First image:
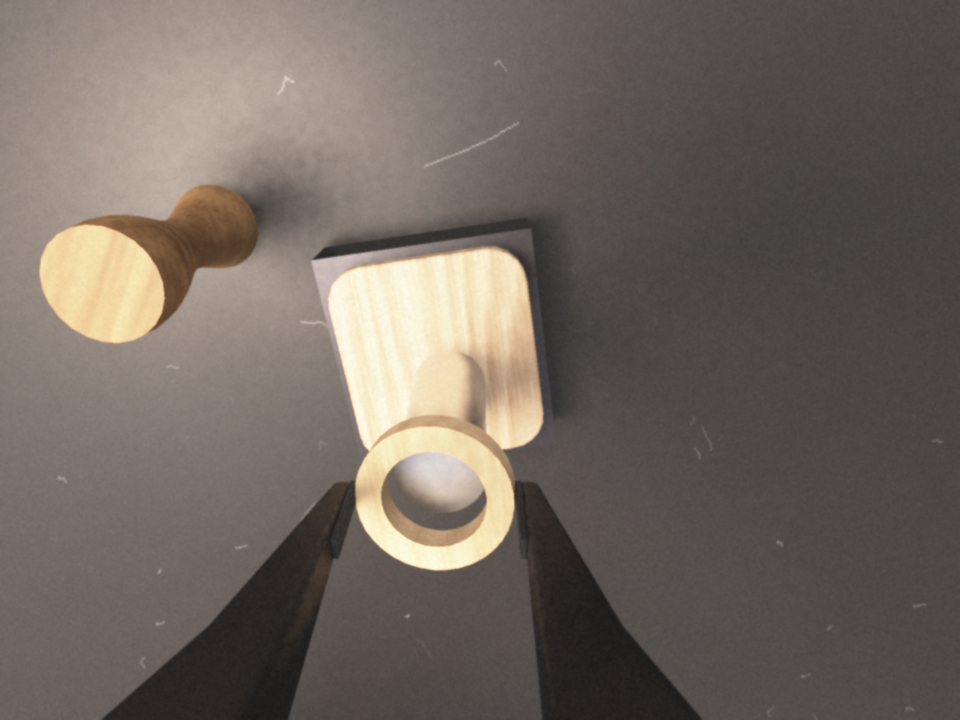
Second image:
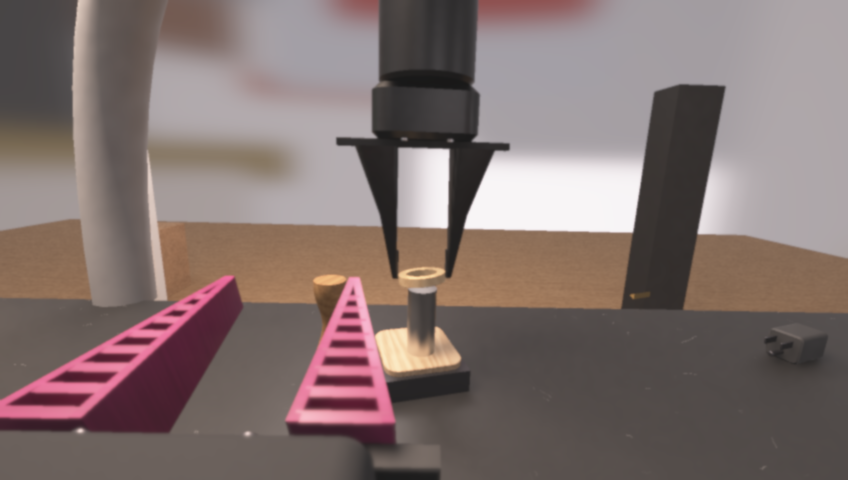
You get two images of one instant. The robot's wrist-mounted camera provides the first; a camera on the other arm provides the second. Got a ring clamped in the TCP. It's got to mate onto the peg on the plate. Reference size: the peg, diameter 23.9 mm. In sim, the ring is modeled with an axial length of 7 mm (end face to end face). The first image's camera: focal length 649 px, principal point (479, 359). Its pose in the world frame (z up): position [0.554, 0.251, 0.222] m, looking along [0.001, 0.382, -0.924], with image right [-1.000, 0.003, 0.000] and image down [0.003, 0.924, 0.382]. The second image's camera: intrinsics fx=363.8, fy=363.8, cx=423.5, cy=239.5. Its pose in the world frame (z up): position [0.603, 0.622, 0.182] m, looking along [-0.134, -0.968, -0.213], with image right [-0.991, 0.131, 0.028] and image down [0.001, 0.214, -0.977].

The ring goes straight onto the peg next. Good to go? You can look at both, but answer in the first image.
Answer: No. Swing the ring's back end 6° to the right and 4° away from the viewer, pivoting on its leading end. Then push it straight on.
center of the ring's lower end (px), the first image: (438, 485)
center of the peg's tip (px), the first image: (440, 474)
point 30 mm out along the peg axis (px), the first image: (433, 550)
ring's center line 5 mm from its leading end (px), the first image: (435, 495)
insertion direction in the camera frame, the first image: [0.00, -0.38, 0.92]
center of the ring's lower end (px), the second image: (422, 281)
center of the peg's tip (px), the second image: (422, 288)
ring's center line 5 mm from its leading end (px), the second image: (421, 275)
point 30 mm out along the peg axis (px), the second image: (423, 252)
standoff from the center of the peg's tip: 6 mm
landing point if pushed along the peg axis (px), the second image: (422, 288)
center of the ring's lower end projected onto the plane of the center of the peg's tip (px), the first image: (439, 473)
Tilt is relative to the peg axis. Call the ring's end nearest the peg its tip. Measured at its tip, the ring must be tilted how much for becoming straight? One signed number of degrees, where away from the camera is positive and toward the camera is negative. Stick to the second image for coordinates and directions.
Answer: +4°
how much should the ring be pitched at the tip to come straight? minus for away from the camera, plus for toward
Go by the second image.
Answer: -4°
